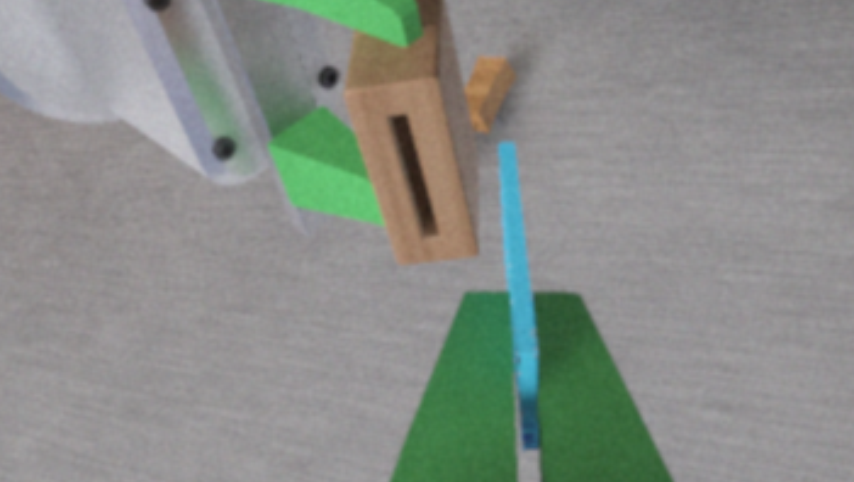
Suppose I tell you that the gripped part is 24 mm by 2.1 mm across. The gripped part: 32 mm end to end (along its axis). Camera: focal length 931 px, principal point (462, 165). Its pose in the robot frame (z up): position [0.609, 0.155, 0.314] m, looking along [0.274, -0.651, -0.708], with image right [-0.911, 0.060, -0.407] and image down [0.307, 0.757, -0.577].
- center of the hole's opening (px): (416, 181)
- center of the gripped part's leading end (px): (508, 199)
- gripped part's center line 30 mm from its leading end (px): (528, 392)
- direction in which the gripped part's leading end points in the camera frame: [-0.04, -0.75, 0.67]
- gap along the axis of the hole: 5.6 mm
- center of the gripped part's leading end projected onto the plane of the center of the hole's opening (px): (507, 173)
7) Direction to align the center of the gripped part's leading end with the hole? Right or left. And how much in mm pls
left, 13.3 mm
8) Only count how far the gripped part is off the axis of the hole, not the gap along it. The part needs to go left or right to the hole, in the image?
Left
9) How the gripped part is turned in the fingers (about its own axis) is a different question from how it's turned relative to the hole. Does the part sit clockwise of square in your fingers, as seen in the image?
No
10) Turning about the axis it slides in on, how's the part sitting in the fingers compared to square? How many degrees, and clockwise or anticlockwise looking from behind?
4 degrees anticlockwise
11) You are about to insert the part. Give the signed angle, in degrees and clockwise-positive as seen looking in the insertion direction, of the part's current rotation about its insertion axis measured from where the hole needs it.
+6°
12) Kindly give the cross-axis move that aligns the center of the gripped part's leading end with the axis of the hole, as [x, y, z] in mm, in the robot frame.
[12.8, -0.6, 3.9]
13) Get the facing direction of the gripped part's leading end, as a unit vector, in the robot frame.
[-0.01, -1.00, -0.02]
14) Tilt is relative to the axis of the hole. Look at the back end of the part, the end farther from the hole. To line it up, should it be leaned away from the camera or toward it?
Toward it
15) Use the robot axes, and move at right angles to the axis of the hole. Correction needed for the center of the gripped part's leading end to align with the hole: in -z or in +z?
+z
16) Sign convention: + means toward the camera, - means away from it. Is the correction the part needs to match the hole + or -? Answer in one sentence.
The correction is -.
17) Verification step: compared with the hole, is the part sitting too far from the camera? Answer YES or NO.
NO
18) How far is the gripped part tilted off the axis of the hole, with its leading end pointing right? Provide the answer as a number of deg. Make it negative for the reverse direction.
-3
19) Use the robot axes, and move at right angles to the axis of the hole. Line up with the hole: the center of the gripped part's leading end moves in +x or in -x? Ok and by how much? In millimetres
+x, 12.8 mm
